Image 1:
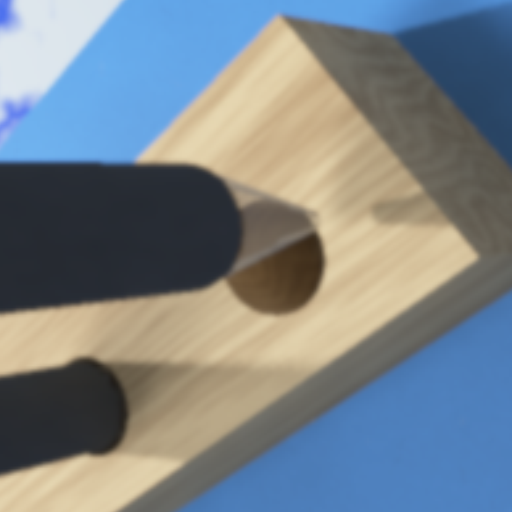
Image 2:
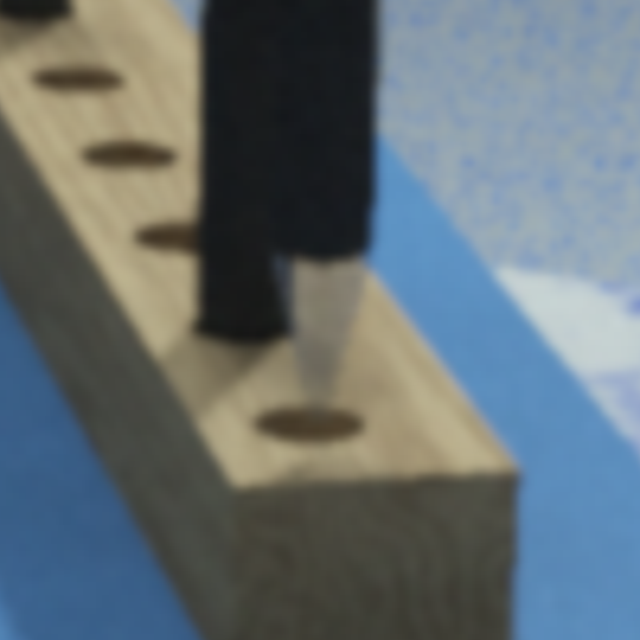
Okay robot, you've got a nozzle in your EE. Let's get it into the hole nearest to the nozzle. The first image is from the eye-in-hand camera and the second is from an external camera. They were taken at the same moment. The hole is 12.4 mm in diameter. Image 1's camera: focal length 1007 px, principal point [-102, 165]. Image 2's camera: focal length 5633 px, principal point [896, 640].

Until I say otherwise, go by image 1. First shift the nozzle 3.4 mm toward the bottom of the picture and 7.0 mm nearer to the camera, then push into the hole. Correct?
No. That move goes the wrong way. Move the nozzle 3.4 mm toward the bottom of the picture and 7.0 mm further from the camera. Then push it straight in.
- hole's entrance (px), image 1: [270, 257]
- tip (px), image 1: [311, 220]
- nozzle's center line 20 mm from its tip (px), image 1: [186, 227]
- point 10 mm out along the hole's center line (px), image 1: [213, 262]
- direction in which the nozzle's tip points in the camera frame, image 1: [0.79, 0.01, 0.62]
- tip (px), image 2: [318, 420]
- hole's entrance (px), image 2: [309, 424]
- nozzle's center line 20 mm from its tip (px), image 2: [322, 243]
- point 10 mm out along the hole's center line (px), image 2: [311, 337]
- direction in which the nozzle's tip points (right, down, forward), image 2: [-0.06, 0.92, 0.38]
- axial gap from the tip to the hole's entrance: 3.4 mm
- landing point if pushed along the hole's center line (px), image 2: [317, 449]
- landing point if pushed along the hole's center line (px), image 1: [329, 219]
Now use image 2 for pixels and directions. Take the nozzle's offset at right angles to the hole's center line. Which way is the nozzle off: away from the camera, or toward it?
toward
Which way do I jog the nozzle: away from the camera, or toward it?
away
